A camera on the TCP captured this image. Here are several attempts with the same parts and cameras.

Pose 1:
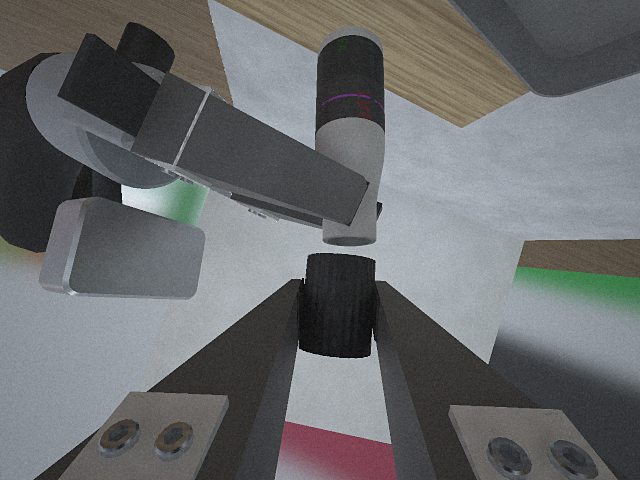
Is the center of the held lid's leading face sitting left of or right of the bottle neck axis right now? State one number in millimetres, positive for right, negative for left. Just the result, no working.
-2.8
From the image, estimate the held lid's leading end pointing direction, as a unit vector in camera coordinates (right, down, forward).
[0.09, -0.98, 0.19]

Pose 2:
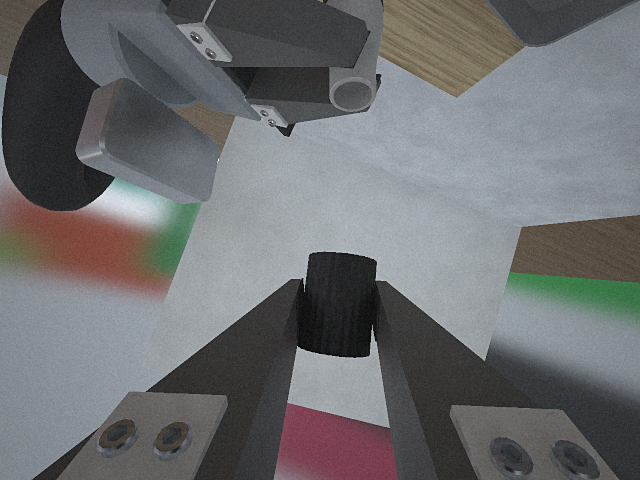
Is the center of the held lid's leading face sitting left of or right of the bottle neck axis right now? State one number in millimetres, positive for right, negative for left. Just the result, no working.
-3.5
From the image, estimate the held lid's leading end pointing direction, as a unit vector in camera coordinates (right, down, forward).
[0.12, -0.97, 0.21]

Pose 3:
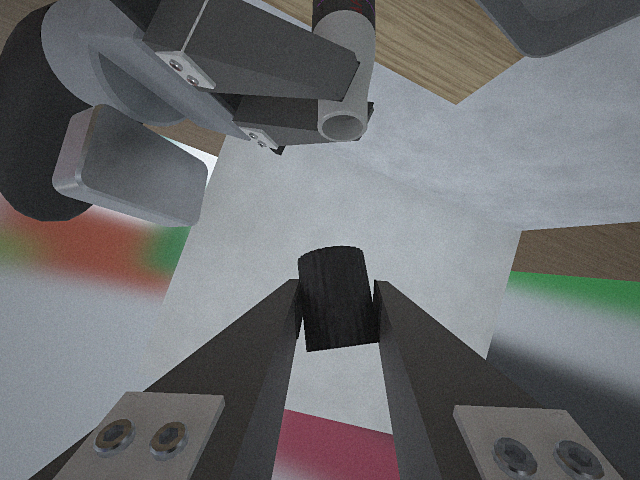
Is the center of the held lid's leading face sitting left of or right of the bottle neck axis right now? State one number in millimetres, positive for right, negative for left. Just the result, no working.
-3.9
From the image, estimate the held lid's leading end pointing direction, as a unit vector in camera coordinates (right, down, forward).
[-0.13, -0.93, 0.35]

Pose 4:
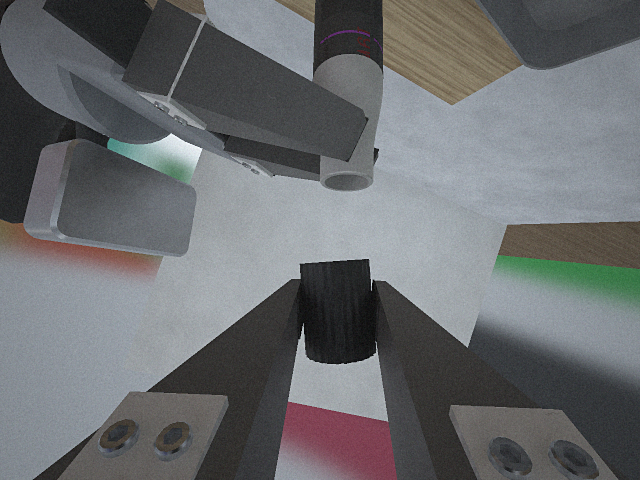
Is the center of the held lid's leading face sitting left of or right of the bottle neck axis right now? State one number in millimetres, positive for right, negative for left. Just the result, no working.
-3.9
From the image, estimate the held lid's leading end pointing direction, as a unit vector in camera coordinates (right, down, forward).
[-0.07, -1.00, 0.06]

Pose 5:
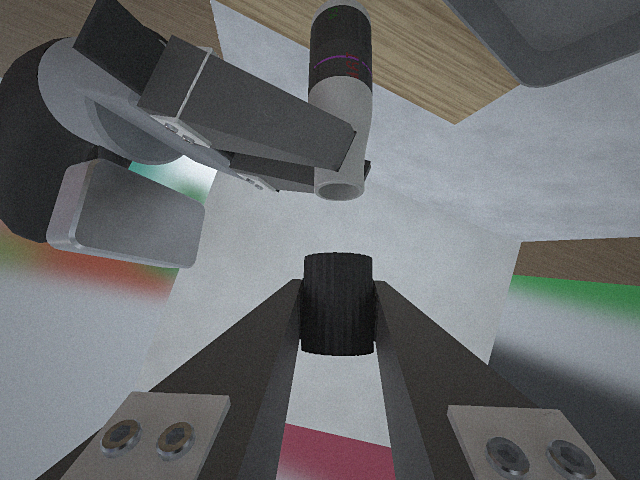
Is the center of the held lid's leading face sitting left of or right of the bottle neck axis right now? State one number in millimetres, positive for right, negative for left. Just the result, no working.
0.0
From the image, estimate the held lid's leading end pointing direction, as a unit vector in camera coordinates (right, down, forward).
[0.02, -0.98, 0.22]

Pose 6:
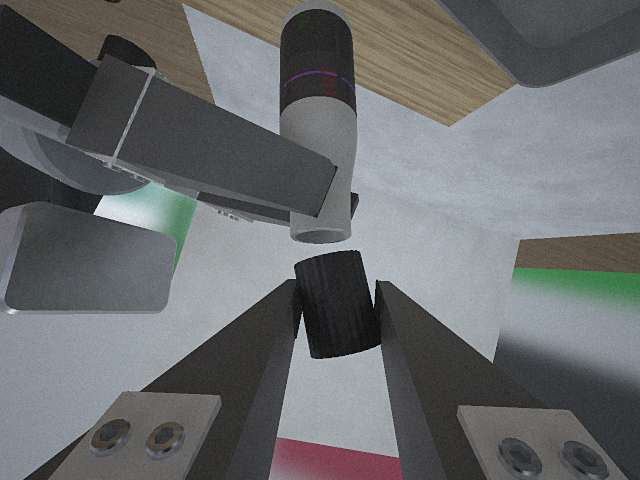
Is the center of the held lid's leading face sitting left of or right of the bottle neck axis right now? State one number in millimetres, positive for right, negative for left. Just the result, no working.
1.9
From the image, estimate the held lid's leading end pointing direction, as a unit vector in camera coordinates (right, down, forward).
[-0.20, -0.95, 0.22]

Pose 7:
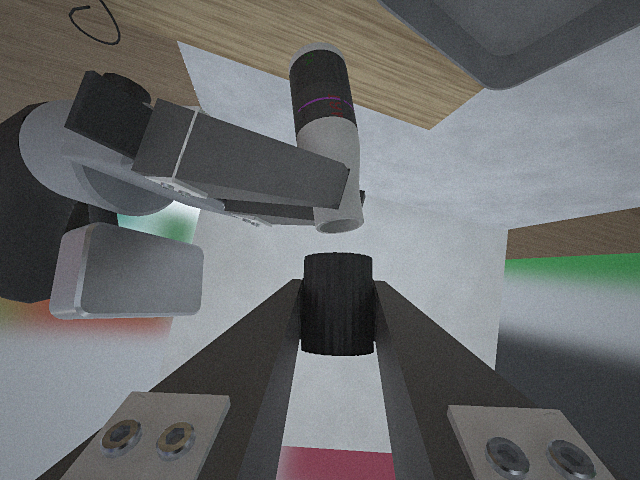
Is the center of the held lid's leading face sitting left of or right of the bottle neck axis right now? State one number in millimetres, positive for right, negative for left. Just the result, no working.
-2.3
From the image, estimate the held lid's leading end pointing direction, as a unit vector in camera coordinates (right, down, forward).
[0.02, -0.98, 0.22]

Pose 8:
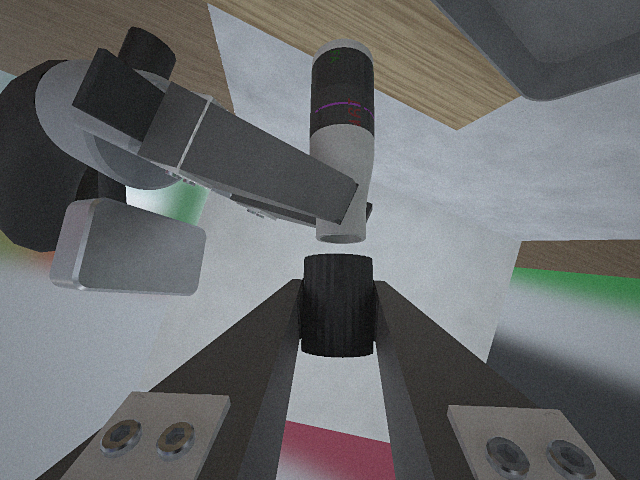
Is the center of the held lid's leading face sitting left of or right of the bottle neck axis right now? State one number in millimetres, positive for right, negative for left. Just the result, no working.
-0.8
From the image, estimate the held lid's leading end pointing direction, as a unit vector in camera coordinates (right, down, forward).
[0.02, -0.98, 0.19]
